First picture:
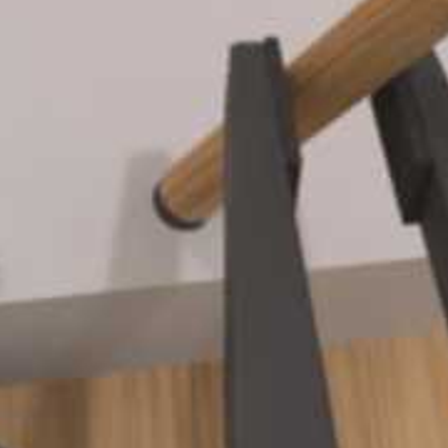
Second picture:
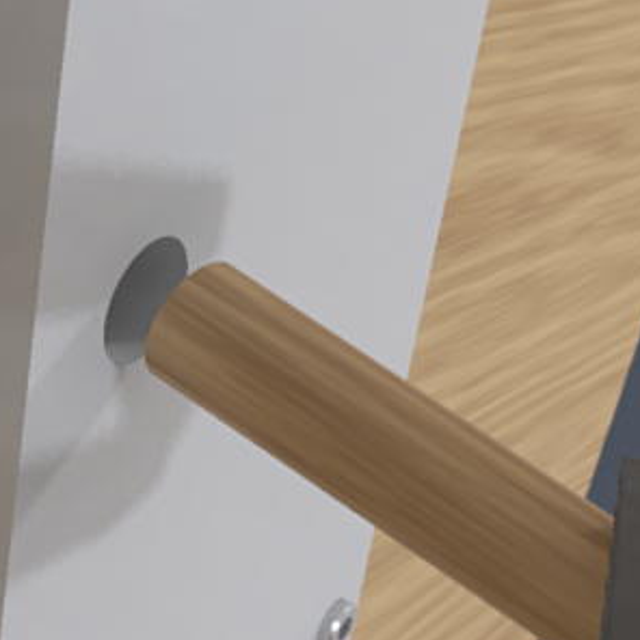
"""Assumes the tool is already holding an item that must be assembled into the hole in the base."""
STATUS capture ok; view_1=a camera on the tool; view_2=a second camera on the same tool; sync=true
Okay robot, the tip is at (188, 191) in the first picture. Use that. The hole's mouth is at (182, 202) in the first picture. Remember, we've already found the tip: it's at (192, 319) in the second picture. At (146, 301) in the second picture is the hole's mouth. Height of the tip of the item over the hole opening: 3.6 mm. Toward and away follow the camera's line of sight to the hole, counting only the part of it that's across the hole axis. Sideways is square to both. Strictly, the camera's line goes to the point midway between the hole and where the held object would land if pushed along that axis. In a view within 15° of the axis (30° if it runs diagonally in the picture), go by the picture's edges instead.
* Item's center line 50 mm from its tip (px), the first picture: (363, 50)
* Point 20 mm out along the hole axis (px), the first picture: (224, 140)
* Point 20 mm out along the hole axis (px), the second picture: (400, 417)
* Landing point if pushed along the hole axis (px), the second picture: (147, 298)
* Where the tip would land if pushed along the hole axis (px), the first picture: (181, 202)
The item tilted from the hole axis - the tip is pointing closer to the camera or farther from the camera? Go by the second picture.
Farther
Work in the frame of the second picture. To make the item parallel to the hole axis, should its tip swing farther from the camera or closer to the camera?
Closer
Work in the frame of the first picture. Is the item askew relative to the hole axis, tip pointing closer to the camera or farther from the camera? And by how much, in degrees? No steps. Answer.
Farther, 1°
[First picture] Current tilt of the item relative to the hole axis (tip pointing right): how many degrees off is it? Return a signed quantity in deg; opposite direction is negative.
-9
